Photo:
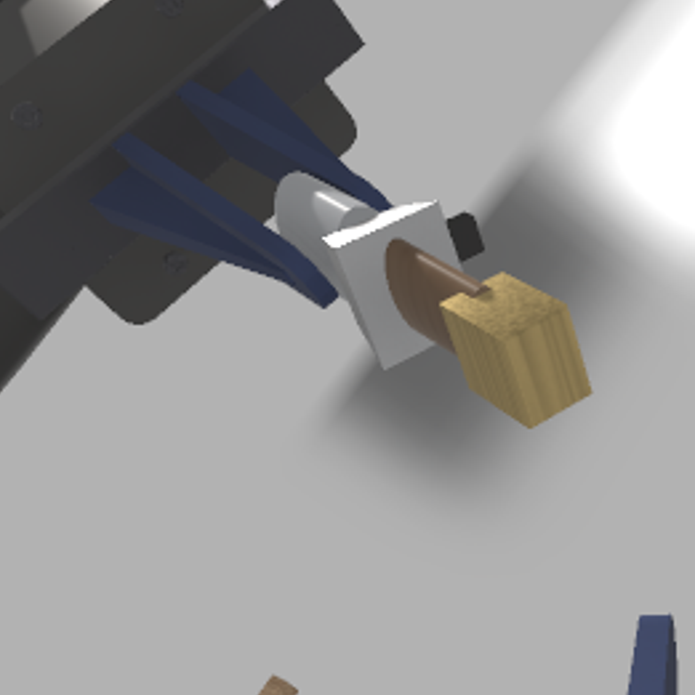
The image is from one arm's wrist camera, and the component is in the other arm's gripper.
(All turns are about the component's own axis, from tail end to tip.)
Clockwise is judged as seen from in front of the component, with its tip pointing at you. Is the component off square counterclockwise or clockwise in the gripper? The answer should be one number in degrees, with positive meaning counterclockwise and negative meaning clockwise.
-18
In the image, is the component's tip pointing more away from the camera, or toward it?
toward
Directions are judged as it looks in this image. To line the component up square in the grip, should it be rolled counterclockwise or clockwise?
counterclockwise
